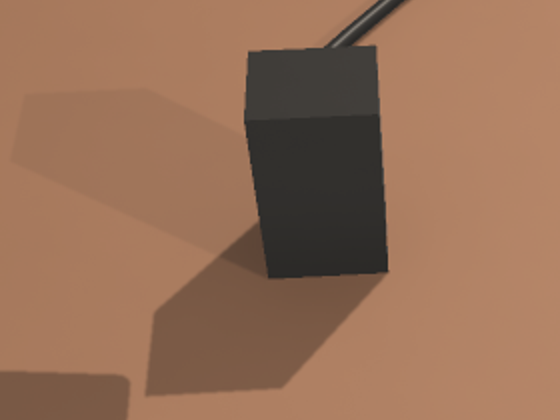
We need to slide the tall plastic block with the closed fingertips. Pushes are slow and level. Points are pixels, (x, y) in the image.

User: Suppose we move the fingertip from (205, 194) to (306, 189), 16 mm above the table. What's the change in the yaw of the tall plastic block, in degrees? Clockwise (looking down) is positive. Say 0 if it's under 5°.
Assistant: 23
